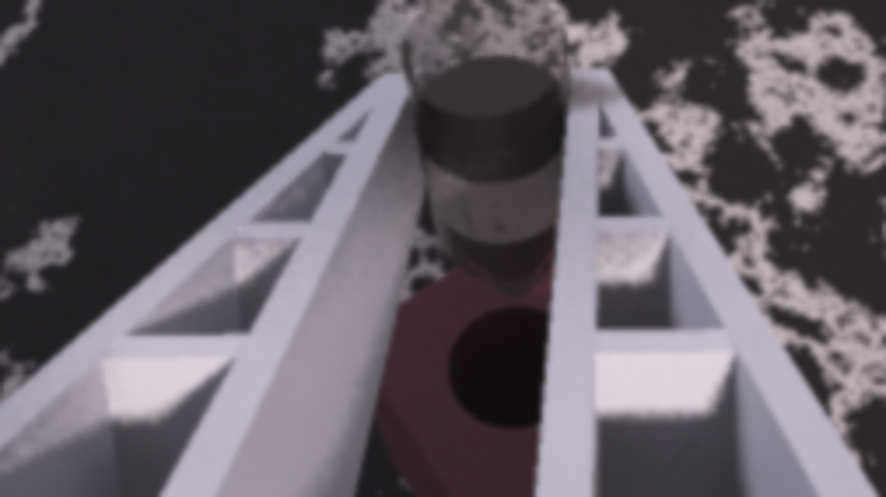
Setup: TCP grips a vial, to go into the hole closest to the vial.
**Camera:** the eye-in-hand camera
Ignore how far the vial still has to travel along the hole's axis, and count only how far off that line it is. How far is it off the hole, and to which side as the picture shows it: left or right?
2 mm to the right
